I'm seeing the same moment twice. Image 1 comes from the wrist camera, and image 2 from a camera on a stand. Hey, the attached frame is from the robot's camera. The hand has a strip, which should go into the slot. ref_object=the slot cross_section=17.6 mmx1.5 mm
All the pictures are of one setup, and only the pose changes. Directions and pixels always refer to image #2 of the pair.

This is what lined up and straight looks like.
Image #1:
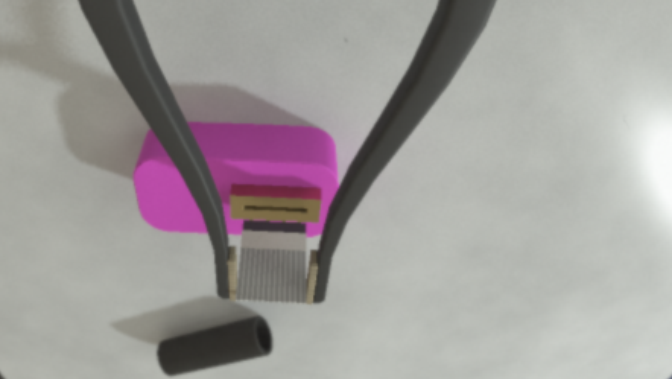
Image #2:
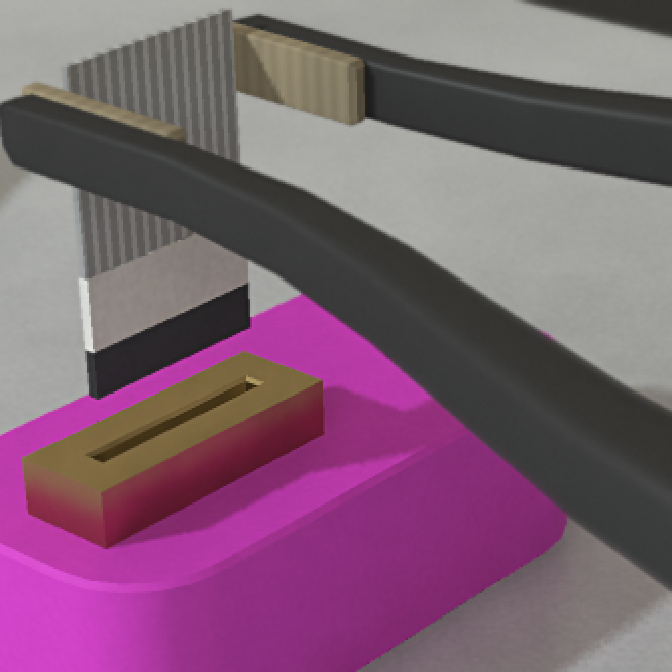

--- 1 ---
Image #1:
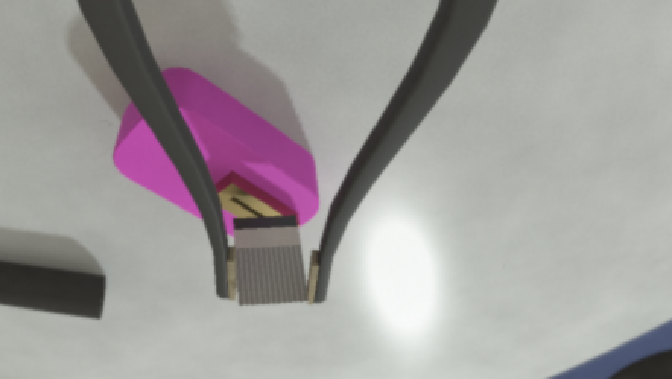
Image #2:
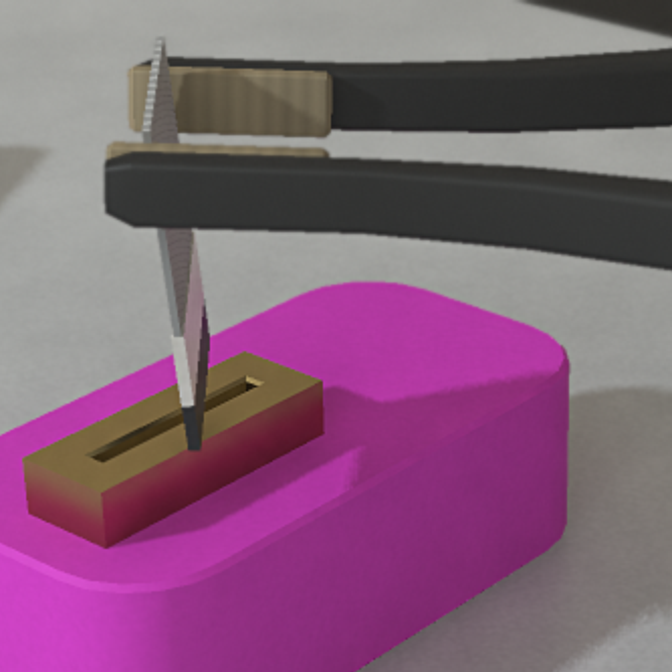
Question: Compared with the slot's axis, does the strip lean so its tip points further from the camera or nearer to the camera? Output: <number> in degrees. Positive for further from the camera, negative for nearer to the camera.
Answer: +4
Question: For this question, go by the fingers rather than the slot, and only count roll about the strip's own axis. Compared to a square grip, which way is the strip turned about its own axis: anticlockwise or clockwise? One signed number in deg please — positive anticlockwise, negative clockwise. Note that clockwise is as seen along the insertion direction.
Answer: 0
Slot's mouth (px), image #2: [176, 418]
